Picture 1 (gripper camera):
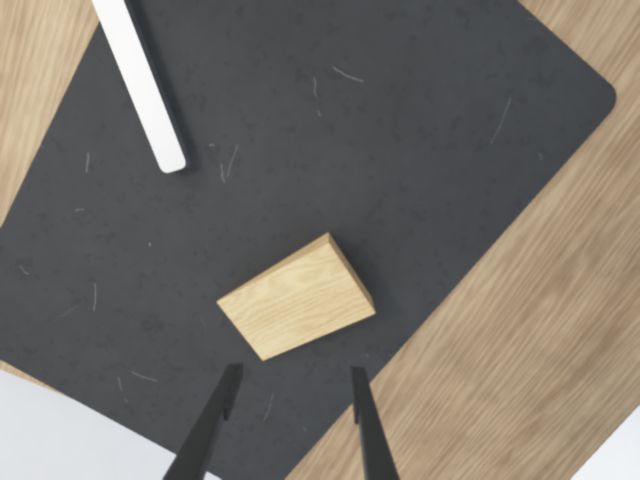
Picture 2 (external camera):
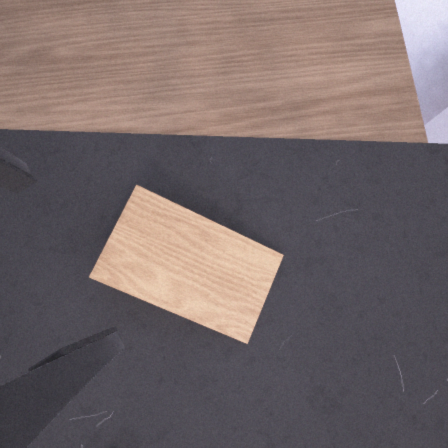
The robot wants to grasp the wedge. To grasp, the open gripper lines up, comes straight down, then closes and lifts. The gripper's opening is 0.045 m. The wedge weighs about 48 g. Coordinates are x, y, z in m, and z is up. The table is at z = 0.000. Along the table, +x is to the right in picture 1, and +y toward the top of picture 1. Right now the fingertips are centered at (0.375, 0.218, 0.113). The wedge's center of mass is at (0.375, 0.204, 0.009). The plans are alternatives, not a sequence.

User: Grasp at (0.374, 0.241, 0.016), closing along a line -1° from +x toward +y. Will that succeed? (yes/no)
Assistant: no

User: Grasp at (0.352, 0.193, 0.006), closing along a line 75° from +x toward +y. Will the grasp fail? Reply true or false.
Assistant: true

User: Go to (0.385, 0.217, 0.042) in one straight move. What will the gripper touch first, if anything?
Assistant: Nothing
